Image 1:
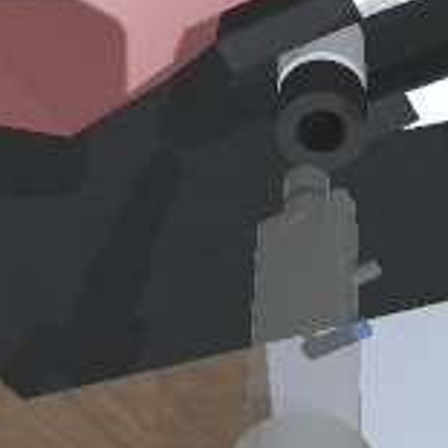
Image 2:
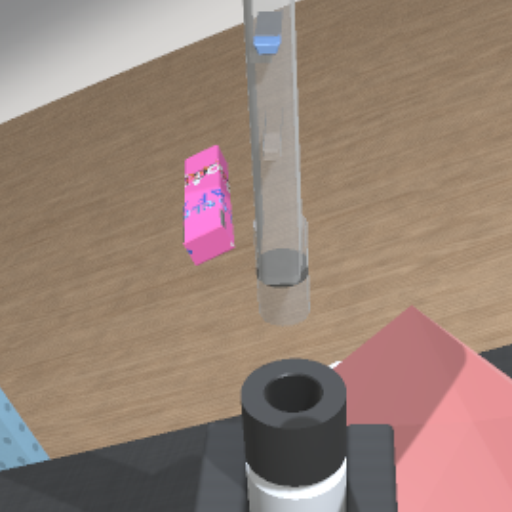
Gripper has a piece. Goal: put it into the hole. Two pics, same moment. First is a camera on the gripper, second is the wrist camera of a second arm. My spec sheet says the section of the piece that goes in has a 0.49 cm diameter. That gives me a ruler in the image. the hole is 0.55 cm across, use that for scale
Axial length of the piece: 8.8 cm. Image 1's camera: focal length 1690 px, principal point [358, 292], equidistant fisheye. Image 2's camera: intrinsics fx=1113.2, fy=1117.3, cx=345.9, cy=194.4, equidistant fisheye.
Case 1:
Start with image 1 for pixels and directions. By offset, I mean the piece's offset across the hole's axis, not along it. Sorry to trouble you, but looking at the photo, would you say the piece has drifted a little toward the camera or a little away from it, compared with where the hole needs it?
away
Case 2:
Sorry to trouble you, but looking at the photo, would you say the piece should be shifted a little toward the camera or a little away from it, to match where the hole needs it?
toward
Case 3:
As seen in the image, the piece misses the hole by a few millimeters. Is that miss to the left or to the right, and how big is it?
To the left, 2 mm
